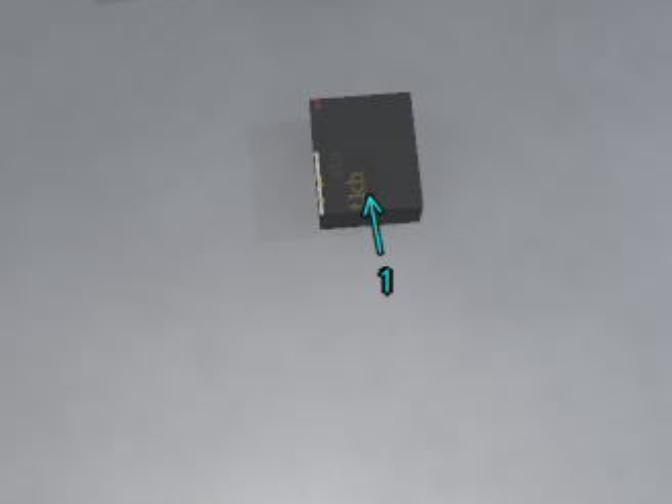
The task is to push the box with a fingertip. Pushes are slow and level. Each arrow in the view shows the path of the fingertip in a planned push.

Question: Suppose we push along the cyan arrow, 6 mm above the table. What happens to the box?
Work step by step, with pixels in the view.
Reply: The push goes from (380, 253) to (369, 197).
In the view, it goes mostly up.
The center of mass is at (364, 161).
The push's line passes through the center of mass.
Pushing up, through the center of mass, slides it with almost no turn.
Answer: It slides along with almost no turn.
